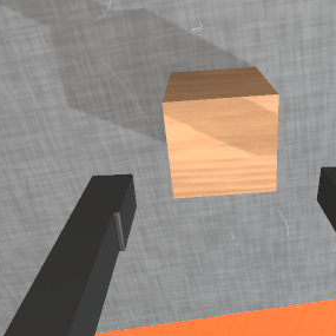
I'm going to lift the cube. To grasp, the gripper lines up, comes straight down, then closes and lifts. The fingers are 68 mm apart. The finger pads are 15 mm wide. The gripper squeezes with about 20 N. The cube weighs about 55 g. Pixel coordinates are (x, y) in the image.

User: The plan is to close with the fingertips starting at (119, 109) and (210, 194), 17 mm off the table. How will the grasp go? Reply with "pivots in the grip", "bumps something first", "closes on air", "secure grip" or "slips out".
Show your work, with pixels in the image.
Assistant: Way in: clear.
The fingers overlap it by 28 mm from their tips.
They meet a corner or a slope.
That's too steep for friction to hold.
Answer: slips out
